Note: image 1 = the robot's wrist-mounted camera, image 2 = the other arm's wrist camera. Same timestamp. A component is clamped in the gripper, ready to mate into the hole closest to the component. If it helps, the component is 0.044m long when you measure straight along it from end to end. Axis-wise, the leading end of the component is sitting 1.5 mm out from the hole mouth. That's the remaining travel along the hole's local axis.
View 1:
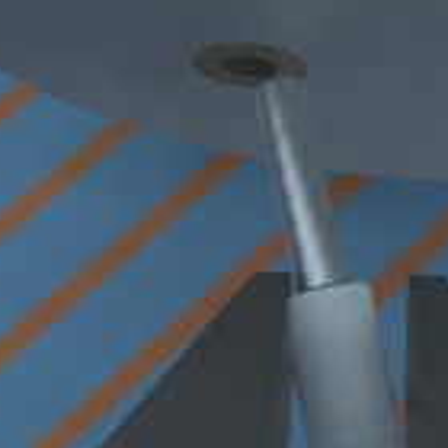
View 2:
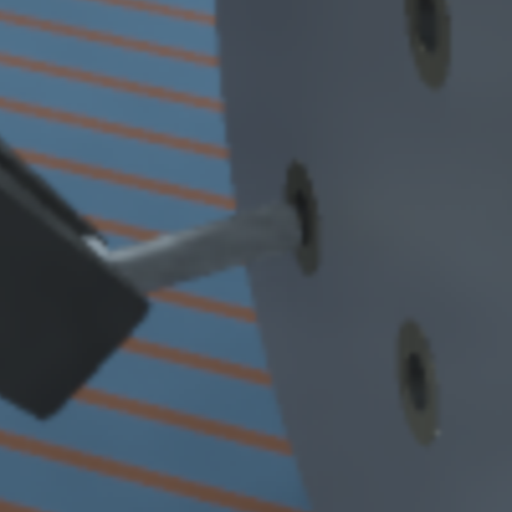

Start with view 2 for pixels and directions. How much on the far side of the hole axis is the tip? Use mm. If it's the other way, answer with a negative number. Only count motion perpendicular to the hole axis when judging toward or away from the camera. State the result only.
-2
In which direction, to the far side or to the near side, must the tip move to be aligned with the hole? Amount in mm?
far side, 2 mm
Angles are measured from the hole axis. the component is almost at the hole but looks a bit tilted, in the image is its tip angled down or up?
its tip is angled up.
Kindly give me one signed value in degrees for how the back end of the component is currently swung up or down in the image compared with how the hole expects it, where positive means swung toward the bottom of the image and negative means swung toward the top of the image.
+7.8°
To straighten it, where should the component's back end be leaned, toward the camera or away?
It should be leaned away from the camera.
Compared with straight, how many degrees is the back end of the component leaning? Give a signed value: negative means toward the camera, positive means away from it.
-13.9°
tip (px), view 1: x=276, y=80
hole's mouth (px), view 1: x=249, y=65
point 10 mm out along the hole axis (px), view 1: x=239, y=182
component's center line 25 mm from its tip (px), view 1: x=345, y=390
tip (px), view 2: x=293, y=223
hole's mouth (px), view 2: x=302, y=218
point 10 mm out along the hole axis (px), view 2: x=184, y=233
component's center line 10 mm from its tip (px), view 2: x=187, y=255
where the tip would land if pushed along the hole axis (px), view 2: x=311, y=221
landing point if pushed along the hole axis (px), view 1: x=277, y=63
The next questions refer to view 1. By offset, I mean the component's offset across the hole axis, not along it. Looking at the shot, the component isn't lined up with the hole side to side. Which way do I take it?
Left
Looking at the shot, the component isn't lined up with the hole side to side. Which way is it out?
Right
